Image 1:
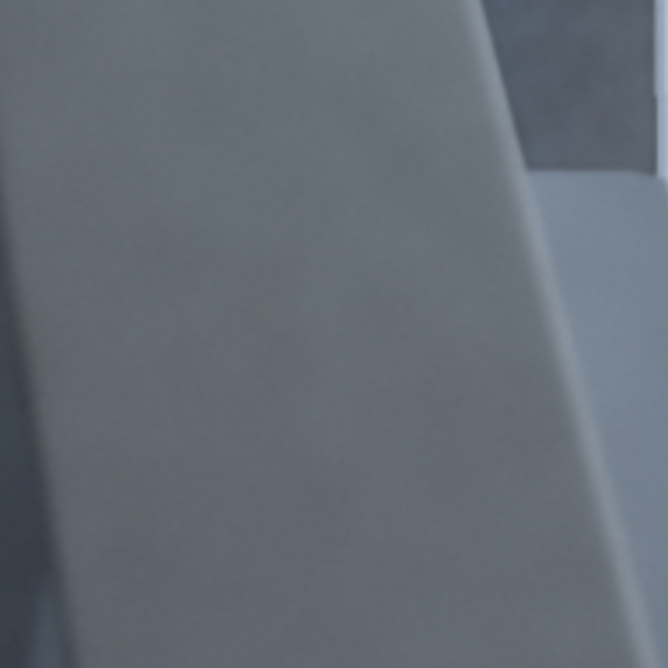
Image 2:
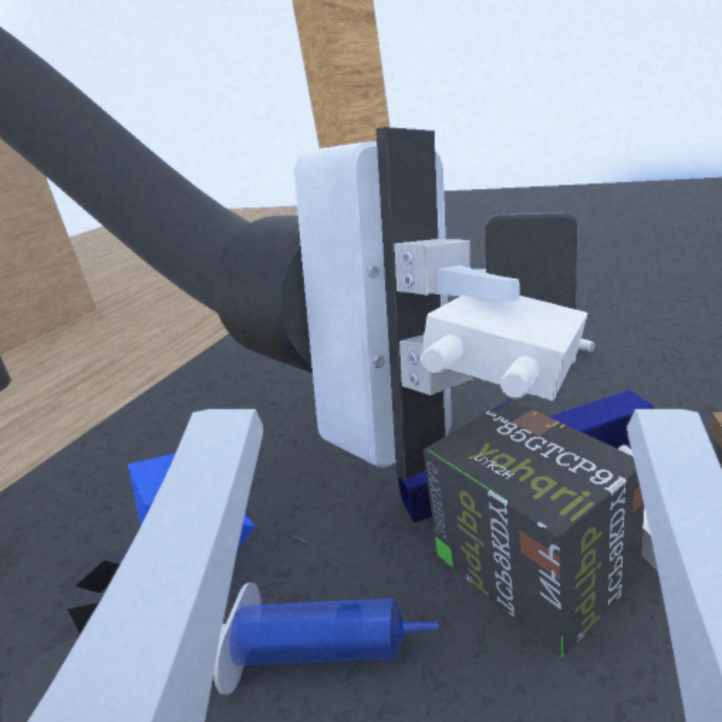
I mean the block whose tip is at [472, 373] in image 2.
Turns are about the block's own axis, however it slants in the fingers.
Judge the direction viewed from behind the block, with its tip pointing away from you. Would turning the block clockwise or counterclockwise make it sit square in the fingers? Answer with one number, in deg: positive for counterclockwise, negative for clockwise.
-12.6
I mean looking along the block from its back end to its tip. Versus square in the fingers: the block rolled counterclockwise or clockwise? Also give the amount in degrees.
counterclockwise, 12.6°
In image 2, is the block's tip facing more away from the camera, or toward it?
toward
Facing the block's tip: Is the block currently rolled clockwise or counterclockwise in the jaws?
clockwise
